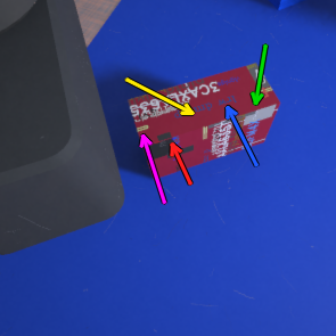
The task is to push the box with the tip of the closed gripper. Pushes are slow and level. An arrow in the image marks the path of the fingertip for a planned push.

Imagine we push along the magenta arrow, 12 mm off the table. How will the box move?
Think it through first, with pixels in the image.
The push goes from [164, 202] to [143, 136].
In the image, it goes mostly up.
The center of mass is at [203, 123]. Projected to the push's height, it's at [202, 133].
The push's line passes left of the center of mass.
Pushing up, left of the center of mass, turns it clockwise.
Answer: It slides, and turns clockwise by about 40° (seen from above).
